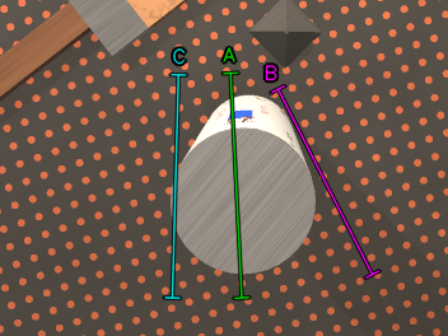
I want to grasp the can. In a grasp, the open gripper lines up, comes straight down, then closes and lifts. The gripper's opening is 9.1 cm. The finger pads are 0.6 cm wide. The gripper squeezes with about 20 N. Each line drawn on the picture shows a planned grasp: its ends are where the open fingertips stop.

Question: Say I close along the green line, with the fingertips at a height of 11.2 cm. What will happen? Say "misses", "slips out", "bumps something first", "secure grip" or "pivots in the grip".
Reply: secure grip
